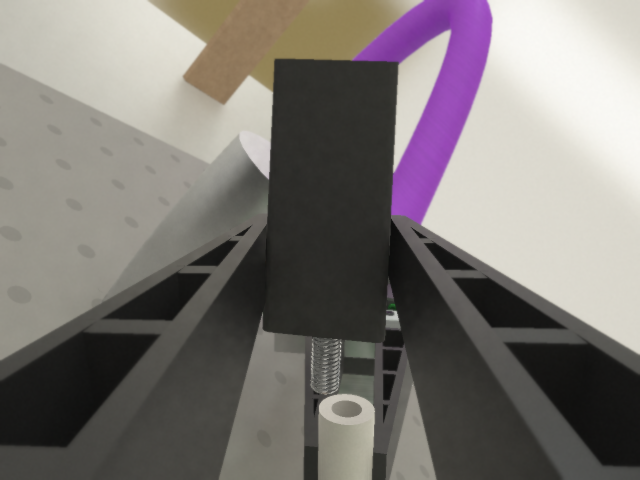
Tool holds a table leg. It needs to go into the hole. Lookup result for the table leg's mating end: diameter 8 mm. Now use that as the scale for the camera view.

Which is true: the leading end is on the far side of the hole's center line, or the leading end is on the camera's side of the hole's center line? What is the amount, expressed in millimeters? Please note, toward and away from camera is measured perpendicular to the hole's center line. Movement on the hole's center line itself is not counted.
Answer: Camera's side, 8.3 mm
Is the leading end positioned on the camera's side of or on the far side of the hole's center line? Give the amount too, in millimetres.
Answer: Camera's side, 8.3 mm
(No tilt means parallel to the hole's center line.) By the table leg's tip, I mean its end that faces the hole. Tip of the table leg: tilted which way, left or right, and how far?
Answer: 2° to the left
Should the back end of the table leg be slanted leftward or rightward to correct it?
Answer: It should be slanted leftward.
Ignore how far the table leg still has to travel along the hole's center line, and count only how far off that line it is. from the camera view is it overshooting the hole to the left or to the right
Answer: to the left
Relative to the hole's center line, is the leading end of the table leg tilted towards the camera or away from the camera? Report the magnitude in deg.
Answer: Away, 7 deg
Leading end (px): (324, 386)
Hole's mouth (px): (346, 408)
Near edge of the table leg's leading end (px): (324, 394)
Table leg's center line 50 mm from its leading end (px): (332, 212)
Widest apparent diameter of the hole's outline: 31 px
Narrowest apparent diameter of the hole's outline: 17 px
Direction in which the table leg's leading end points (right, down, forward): [-0.03, 0.94, 0.33]
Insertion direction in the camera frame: [-0.01, 0.98, 0.21]
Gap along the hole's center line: 11.7 mm
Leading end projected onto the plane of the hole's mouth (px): (324, 423)
